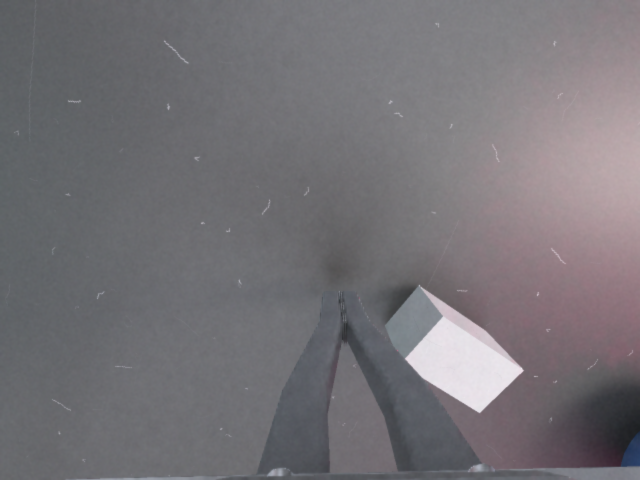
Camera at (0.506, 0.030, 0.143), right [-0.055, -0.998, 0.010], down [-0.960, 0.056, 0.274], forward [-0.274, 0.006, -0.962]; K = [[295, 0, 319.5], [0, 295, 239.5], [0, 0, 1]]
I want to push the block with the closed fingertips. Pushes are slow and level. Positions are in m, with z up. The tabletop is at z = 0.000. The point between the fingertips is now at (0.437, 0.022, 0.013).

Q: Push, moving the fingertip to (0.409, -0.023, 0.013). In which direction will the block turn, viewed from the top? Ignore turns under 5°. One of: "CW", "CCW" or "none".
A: CCW

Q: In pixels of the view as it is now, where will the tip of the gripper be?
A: (430, 345)

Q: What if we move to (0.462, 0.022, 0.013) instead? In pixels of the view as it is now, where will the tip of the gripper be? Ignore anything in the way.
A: (337, 253)
